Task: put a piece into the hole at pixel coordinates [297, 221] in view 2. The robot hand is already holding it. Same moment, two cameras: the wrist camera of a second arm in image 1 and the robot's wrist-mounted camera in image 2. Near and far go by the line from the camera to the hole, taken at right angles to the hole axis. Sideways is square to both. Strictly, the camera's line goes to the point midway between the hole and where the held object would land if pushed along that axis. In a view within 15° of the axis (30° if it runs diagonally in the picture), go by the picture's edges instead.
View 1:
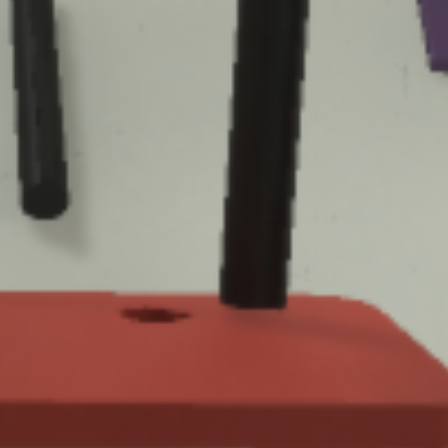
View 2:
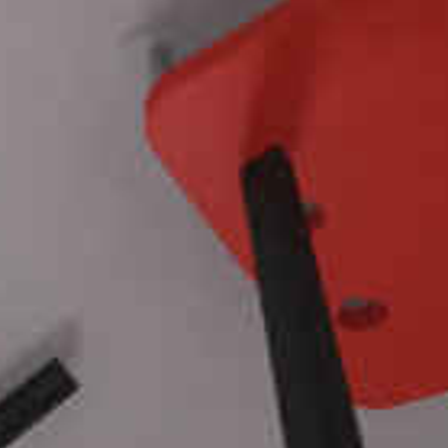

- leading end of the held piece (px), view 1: (247, 302)
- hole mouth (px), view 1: (152, 314)
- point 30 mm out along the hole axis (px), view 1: (161, 143)
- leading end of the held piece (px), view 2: (266, 174)
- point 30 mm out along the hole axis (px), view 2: (322, 326)
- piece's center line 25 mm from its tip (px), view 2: (284, 260)
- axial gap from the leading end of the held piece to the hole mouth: 2.6 mm
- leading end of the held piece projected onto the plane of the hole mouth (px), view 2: (264, 166)
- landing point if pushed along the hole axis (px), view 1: (246, 316)
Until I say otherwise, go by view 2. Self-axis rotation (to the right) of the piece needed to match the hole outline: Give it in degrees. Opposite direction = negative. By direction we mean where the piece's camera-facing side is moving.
-40
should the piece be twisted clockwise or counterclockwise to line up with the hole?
counterclockwise
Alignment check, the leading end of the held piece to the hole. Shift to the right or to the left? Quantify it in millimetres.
3.7 mm right
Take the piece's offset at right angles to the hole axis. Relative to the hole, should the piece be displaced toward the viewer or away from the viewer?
Away from the viewer
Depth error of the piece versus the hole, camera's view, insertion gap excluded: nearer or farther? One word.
nearer
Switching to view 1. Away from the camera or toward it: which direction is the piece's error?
Away from the camera.
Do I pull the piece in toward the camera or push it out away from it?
Pull it in toward the camera, 2.8 mm.
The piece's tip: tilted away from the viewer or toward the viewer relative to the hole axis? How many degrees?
0°
